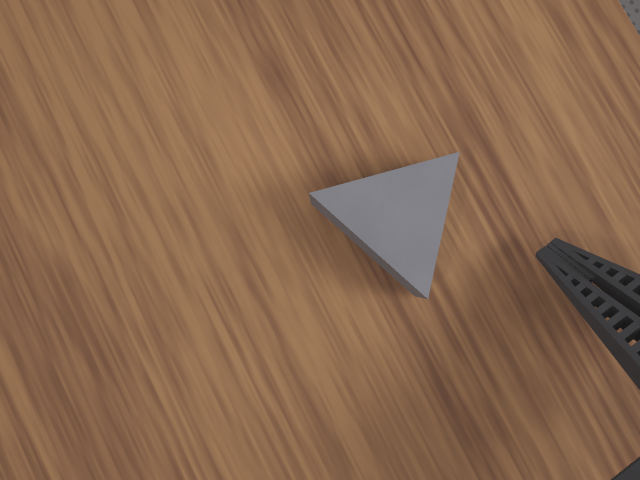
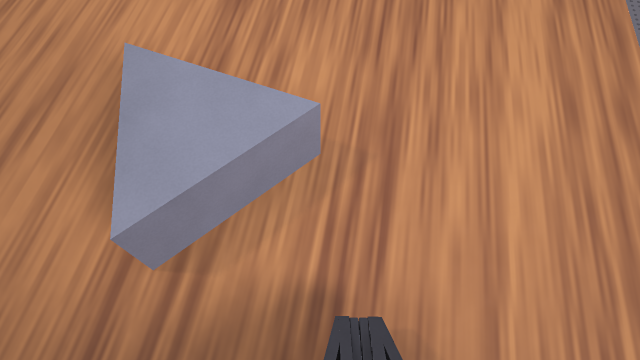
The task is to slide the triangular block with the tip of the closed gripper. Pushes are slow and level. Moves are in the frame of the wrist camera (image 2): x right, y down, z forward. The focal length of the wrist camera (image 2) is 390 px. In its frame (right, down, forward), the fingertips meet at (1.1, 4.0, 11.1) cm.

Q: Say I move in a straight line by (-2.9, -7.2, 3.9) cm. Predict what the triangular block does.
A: It slides, and turns counterclockwise by about 40° (seen from above).
